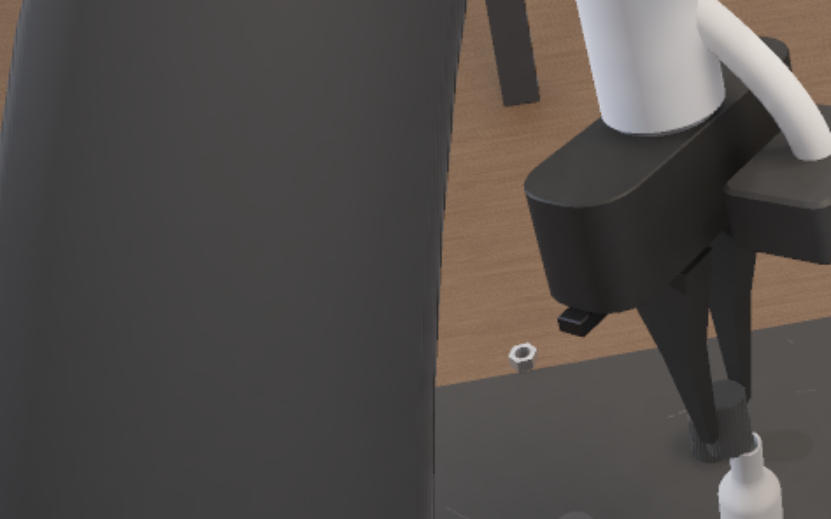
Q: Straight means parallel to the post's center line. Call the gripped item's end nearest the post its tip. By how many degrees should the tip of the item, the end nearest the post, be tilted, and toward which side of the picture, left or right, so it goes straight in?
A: 5° to the left
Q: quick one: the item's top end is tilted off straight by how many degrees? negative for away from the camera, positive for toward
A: -5°
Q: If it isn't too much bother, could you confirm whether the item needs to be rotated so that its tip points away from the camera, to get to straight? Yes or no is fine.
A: Yes
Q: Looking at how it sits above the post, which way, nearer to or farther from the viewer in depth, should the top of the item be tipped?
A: Toward the viewer
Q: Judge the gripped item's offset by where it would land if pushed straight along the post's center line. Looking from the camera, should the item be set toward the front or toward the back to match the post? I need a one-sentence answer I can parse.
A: It should be set toward the back.
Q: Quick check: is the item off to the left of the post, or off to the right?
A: It's off to the left.
